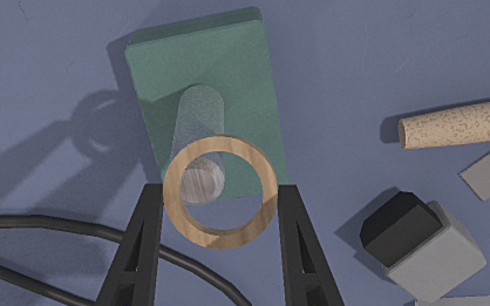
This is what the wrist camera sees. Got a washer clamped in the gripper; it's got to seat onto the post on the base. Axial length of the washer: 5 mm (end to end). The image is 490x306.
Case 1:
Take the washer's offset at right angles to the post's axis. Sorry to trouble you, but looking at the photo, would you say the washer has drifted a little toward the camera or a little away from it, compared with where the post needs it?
toward
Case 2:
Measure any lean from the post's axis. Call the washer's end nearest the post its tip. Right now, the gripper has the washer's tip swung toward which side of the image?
Right
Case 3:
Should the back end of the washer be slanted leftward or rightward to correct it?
It should be slanted rightward.
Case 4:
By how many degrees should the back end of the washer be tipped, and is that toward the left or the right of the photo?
7°, toward the right.
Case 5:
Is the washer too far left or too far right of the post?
right
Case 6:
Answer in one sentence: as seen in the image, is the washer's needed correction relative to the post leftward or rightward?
Its needed correction is leftward.
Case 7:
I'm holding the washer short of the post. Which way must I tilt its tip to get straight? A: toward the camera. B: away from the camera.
A
